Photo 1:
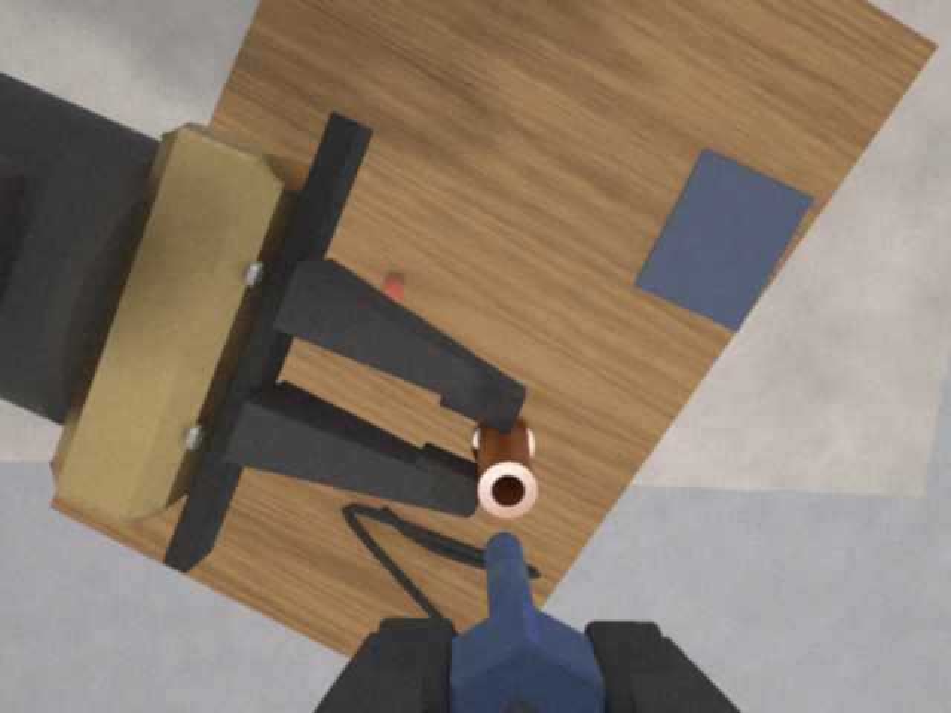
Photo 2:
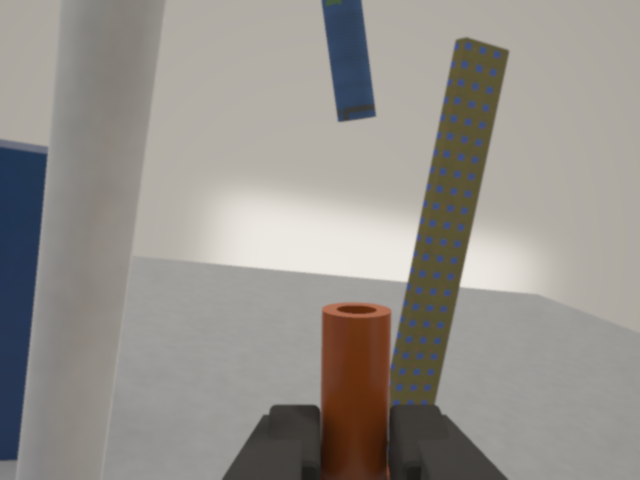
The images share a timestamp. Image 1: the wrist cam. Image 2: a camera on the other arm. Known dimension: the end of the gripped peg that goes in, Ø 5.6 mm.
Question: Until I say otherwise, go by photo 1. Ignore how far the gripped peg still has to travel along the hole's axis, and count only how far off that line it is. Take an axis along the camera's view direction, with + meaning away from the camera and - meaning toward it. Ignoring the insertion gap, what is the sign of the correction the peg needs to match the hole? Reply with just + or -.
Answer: +
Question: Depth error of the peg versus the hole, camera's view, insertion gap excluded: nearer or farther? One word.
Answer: nearer
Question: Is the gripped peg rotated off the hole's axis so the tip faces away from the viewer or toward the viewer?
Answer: Away
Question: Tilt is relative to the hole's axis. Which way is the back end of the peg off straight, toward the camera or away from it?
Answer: Toward the camera, by 10°.
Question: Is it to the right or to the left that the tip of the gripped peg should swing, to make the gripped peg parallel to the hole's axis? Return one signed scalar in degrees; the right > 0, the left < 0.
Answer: 1
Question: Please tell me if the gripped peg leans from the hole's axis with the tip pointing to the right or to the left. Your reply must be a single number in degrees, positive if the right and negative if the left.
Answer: -1
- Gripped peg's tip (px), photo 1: (503, 550)
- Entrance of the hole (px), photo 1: (508, 490)
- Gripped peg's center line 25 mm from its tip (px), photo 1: (511, 604)
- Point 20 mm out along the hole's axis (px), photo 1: (512, 535)
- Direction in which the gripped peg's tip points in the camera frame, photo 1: [0.00, -0.04, 1.00]
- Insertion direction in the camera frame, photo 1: [0.00, -0.21, 0.98]
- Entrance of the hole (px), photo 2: (356, 309)
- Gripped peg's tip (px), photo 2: (357, 119)
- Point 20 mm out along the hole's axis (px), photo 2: (359, 179)
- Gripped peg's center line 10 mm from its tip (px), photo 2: (347, 48)
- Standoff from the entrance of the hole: 28.7 mm
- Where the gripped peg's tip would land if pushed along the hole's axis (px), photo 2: (353, 312)
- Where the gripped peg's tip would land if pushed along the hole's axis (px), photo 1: (498, 483)
